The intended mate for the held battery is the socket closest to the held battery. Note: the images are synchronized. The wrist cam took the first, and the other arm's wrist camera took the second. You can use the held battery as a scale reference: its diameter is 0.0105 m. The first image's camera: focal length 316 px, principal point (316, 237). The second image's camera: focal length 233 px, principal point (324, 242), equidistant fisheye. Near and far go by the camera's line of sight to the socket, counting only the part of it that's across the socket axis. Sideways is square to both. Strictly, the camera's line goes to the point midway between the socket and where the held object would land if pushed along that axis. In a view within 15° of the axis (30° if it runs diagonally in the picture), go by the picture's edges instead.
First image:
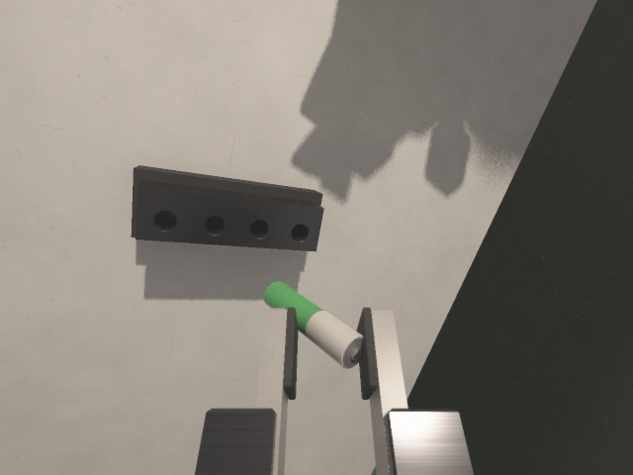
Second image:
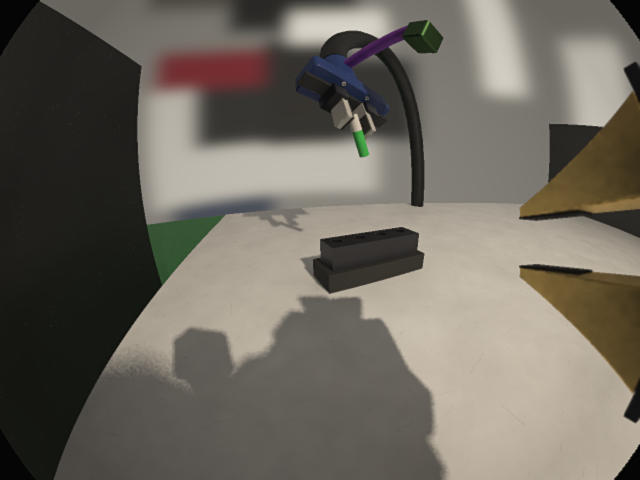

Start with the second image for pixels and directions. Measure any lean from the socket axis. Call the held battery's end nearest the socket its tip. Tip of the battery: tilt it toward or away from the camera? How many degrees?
Toward, 13°
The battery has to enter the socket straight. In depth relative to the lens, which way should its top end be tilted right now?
Away from the lens
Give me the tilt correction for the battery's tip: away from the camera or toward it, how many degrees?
Toward the camera, 13°
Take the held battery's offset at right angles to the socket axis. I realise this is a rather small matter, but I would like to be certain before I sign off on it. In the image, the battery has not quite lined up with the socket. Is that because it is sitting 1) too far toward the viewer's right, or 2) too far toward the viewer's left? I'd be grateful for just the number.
1
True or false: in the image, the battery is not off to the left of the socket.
True
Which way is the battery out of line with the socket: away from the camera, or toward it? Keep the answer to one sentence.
It is out of line away from the camera.
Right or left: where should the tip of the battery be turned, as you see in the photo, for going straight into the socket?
left
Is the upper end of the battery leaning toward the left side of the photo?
Yes
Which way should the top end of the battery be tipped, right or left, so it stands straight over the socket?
It should be tipped right.
